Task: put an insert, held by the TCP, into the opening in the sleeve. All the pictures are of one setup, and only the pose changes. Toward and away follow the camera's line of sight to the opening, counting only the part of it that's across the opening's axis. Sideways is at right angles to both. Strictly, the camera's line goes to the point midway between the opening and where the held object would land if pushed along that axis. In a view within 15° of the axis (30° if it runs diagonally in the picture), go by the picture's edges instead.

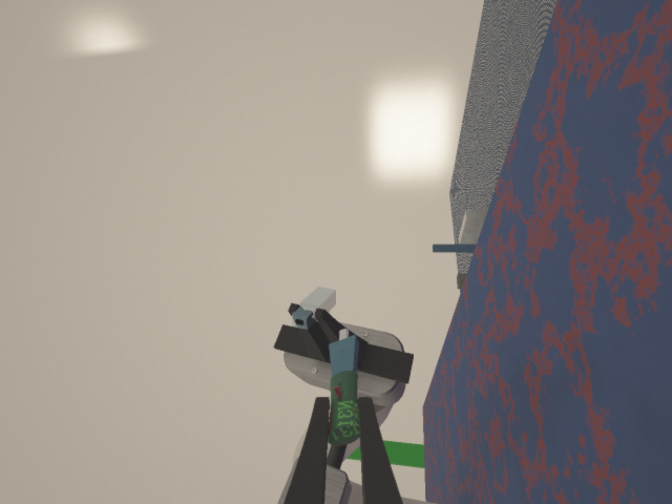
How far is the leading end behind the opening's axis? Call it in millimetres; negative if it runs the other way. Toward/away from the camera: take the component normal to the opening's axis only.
-20
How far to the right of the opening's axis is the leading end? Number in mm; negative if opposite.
23
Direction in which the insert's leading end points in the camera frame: [0.02, -0.29, 0.96]

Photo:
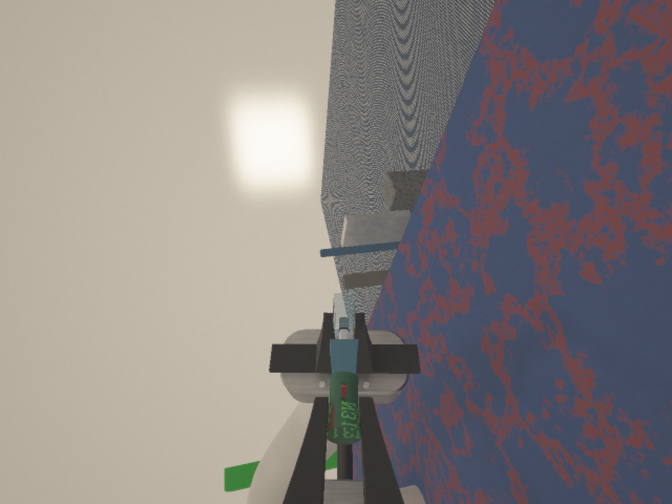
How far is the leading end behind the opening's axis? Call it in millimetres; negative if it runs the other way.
0
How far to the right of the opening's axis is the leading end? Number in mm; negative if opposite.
0
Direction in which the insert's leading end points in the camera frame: [0.02, -0.29, 0.96]

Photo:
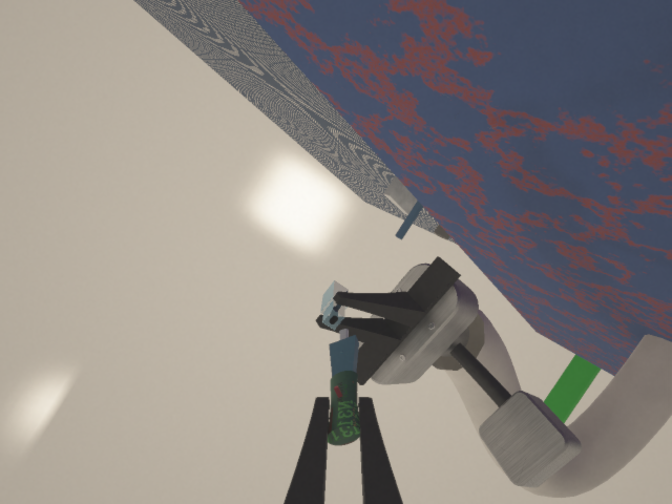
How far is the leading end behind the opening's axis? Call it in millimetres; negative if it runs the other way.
4
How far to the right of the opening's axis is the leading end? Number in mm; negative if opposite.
6
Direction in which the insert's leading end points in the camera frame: [0.02, -0.29, 0.96]

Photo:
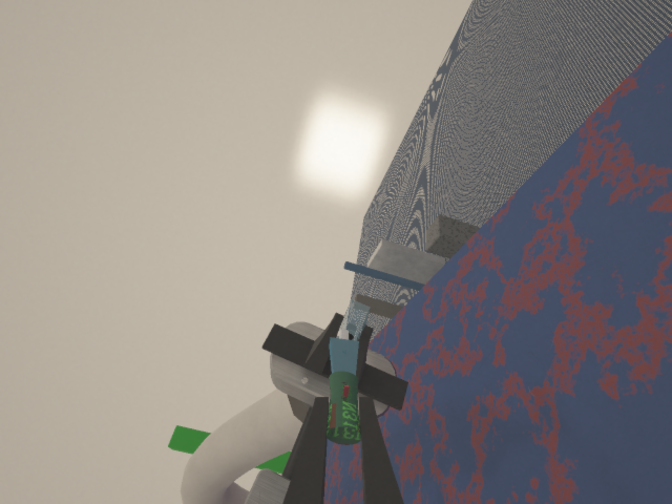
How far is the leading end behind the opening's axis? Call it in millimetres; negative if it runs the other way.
-3
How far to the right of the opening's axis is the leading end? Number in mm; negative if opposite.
-3
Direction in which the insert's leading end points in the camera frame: [0.02, -0.29, 0.96]

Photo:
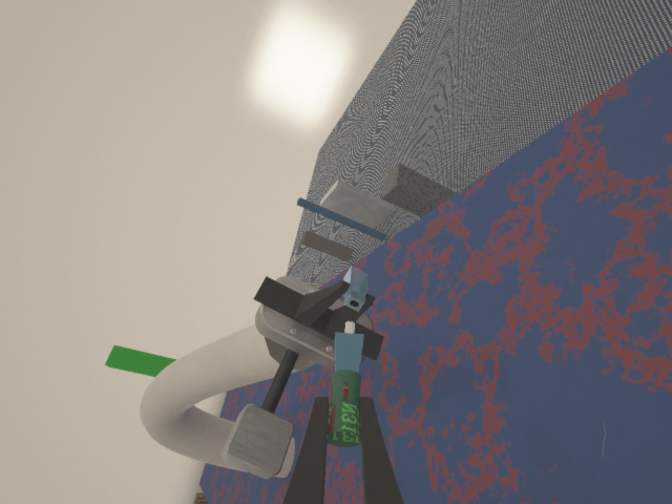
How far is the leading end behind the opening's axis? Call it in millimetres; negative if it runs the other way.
-1
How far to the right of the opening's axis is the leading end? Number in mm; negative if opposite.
-2
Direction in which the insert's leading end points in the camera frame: [0.08, -0.38, 0.92]

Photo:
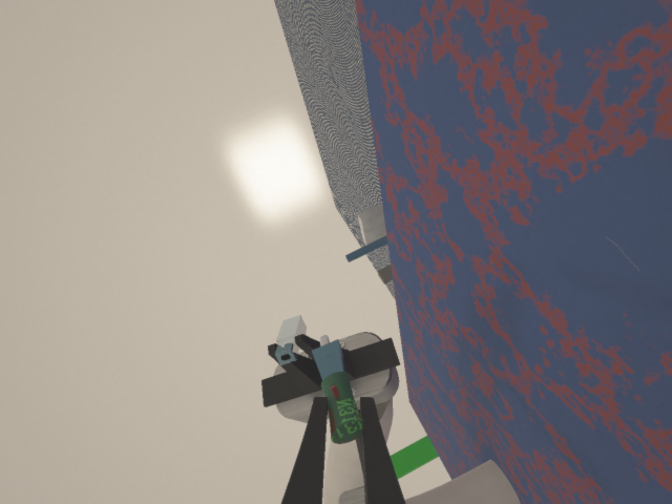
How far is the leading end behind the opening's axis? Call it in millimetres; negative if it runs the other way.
-22
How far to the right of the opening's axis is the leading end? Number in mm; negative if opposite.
20
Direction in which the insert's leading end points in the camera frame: [-0.16, -0.22, 0.96]

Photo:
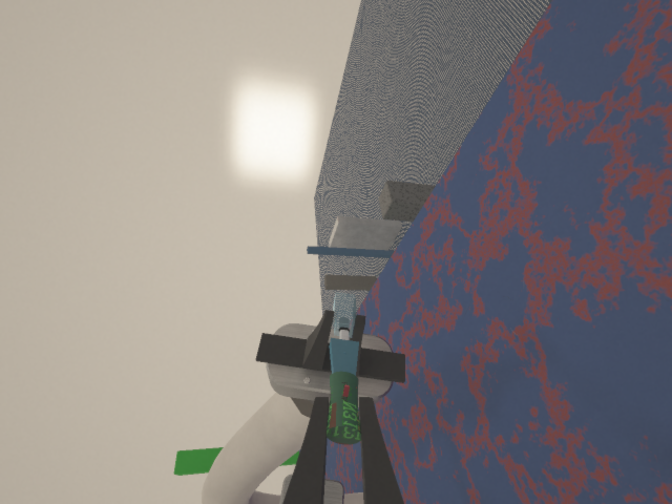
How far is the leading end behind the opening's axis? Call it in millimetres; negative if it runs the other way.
0
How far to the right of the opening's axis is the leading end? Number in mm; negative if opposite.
0
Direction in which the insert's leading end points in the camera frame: [0.03, -0.28, 0.96]

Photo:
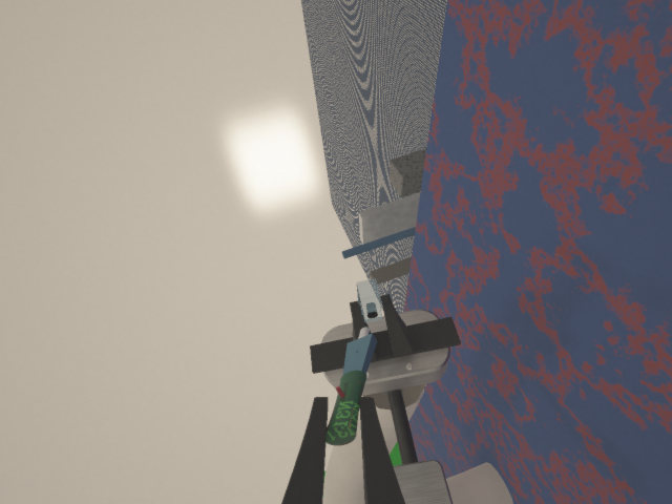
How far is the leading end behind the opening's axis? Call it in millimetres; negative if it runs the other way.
5
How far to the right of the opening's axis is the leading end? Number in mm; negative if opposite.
-5
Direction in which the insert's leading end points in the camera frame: [0.21, -0.31, 0.93]
